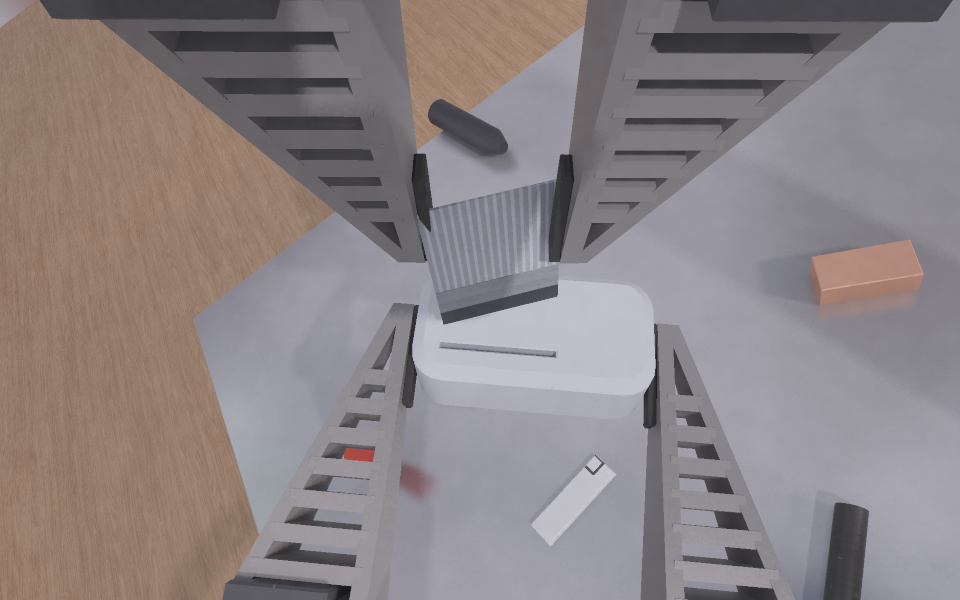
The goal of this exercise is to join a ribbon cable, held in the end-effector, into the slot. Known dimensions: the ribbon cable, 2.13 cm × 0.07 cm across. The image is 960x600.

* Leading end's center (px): [500, 309]
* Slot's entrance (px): [497, 348]
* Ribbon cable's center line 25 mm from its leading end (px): [491, 218]
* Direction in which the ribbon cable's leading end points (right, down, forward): [0.07, 0.55, 0.83]
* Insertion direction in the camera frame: [0.00, 0.49, 0.87]
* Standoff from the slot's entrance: 6.9 mm
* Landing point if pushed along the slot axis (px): [500, 325]
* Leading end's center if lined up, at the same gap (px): [497, 332]

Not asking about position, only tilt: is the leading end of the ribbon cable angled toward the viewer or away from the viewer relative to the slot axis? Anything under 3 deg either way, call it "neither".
Toward

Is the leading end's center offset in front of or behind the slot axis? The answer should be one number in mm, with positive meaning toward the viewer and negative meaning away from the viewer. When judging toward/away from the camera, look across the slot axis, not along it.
-4.8

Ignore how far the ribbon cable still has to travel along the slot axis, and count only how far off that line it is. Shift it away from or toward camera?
Toward

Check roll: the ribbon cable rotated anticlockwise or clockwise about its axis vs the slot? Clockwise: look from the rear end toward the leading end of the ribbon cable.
Anticlockwise

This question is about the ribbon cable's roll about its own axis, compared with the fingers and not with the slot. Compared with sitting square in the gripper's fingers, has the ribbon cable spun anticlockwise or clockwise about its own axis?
Anticlockwise

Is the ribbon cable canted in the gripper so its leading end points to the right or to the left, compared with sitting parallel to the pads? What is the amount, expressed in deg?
Right, 4 deg

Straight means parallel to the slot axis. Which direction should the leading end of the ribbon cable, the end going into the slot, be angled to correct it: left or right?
left

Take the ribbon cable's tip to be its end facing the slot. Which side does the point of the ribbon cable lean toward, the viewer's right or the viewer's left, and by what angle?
The viewer's right, 4°

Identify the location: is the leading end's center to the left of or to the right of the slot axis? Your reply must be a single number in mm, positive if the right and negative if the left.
0.3
